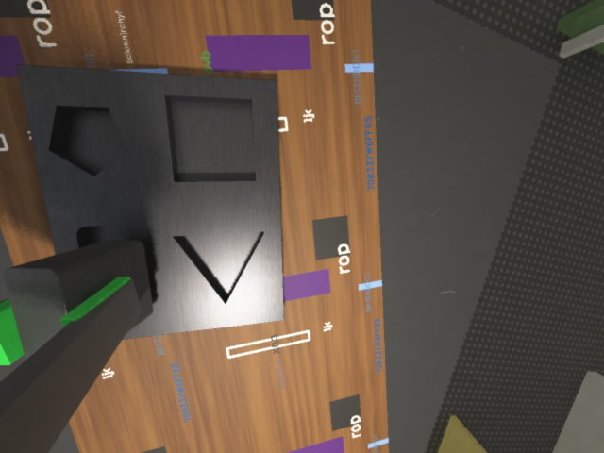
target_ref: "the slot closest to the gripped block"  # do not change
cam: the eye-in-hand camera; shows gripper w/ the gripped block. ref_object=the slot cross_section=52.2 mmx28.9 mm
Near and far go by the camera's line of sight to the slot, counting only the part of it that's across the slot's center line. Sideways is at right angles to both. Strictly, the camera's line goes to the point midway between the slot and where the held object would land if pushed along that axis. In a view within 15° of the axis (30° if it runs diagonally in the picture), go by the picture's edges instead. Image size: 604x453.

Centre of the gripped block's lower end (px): [129, 278]
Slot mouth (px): [108, 266]
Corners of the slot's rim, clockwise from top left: [74, 226], [128, 224], [139, 302], [89, 307]
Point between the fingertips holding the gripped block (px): [96, 296]
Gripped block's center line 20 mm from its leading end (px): [99, 293]
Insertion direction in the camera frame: [-0.19, -0.17, 0.97]
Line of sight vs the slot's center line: 32°
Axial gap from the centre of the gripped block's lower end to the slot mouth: 5.5 mm
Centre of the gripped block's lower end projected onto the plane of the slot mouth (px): [133, 275]

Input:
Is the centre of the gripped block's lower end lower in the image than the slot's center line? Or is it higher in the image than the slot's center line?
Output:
Lower

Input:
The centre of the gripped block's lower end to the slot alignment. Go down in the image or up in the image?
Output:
Up

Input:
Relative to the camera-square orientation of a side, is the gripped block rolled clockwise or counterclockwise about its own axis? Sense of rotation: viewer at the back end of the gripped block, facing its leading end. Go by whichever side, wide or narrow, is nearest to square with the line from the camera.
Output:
Clockwise

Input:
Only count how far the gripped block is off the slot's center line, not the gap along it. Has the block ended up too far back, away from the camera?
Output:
No

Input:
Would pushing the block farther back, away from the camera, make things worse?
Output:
No

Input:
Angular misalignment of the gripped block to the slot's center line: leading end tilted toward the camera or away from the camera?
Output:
Toward

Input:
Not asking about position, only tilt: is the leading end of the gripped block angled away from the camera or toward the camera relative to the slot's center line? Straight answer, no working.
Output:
Toward
